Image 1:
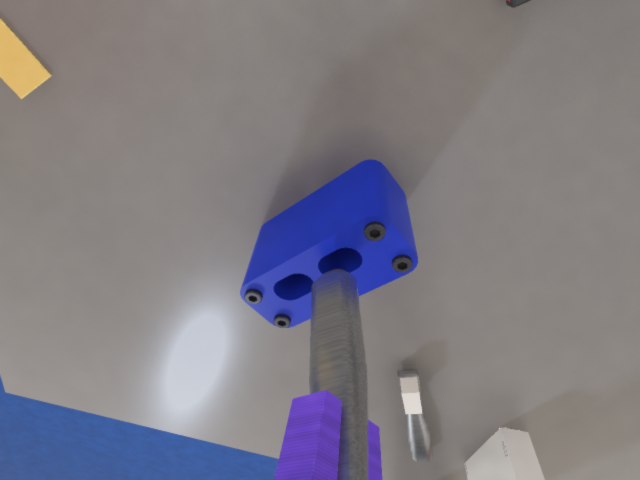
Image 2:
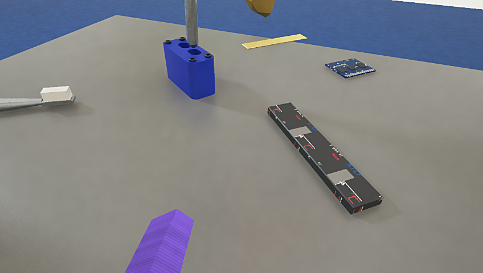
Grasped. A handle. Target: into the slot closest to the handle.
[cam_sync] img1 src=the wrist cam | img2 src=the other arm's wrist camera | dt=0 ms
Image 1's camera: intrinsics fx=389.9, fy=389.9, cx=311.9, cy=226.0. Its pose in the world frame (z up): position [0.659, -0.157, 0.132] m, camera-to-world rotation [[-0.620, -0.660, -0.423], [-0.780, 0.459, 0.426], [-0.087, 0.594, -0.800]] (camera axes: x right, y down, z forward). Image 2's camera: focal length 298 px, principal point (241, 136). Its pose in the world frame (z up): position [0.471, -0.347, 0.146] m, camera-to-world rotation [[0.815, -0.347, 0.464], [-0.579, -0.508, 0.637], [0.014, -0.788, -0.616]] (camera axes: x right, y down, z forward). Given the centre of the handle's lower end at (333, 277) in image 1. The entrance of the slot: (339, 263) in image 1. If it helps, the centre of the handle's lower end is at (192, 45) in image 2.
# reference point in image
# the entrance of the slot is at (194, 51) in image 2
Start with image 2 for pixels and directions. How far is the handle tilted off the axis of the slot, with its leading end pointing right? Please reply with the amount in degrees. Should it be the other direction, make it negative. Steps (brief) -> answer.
Leading end at (192, 45)
30 mm back along its center line: (191, 12)
If it were straight, that would be at (189, 11)
The difference has a component of 1.5 px right
At about 1.17 px/mm, that's 1.5 / 1.17 = 1.3 mm
Its rear end leans asin(1.3 / 30) = 2° that way, so its leading end points left
Answer: -2

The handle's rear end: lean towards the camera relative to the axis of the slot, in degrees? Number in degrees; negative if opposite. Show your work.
If it were straight, the handle would be seen about 69° from end-on
It's seen about 64° from end-on
Its rear end leans 69 - 64 = 5° towards the camera, so its leading end points away from the camera
Answer: 5

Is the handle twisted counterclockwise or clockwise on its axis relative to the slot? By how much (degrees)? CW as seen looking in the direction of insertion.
Clockwise, 13°

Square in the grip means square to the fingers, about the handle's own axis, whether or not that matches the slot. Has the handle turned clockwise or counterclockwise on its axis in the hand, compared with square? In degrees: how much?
Clockwise, 13°

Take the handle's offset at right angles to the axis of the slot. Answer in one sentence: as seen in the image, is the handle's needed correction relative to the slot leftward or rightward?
Its needed correction is rightward.

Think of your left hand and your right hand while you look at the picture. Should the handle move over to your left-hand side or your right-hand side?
It should move over to the right-hand side.

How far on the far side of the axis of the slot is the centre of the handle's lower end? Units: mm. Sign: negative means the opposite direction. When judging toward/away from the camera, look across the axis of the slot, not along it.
2.0

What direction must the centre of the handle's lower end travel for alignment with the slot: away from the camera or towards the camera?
Towards
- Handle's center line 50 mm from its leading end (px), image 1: (340, 433)
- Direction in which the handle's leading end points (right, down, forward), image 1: [0.02, -0.55, 0.84]
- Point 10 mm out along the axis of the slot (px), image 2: (193, 41)
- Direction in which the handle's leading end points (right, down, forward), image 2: [-0.07, 0.74, 0.67]
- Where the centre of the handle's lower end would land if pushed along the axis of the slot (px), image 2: (193, 51)
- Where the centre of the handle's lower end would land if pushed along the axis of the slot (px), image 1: (334, 266)

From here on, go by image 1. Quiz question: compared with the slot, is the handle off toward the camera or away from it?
Away from it

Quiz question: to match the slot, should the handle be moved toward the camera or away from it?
Toward it
